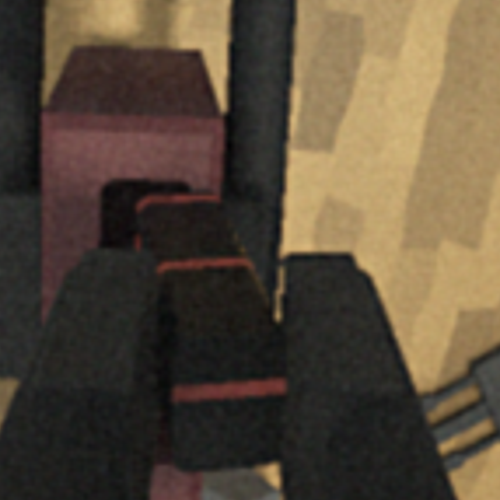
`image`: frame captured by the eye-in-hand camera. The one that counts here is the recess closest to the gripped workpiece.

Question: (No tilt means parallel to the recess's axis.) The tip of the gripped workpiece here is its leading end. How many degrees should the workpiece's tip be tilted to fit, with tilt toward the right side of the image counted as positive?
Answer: 5°
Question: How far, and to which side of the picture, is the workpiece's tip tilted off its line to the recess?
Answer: 5° to the left
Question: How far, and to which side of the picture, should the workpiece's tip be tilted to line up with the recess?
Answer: 5° to the right
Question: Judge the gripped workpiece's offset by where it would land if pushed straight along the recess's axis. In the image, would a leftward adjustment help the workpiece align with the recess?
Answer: Yes
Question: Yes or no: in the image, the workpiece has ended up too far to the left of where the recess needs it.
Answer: No
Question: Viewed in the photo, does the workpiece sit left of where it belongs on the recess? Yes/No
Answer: No
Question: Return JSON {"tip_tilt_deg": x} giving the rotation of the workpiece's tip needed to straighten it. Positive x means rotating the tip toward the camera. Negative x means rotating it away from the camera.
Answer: {"tip_tilt_deg": -2}
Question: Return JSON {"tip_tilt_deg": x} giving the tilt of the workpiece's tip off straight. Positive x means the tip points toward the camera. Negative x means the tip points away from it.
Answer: {"tip_tilt_deg": 2}
